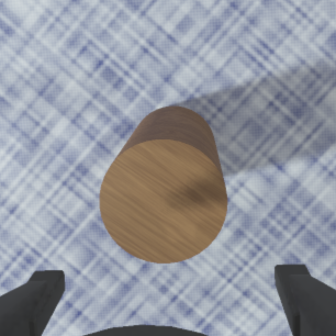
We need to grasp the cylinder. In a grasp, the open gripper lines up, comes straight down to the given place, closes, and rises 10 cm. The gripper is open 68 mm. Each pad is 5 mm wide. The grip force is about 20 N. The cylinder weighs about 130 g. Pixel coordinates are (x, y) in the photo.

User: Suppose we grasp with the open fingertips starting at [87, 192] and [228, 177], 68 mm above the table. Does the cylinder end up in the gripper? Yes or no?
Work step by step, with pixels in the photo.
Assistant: Way in: clear.
The fingers overlap it by 22 mm from their tips.
Width at the pads: 54 mm
Once gripped, the pads press on it head-on.
Weight: about 130 g
Center of mass: [169, 168], 0 mm horizontally from the middle of where it's gripped
The pads can hold that.
Answer: Yes
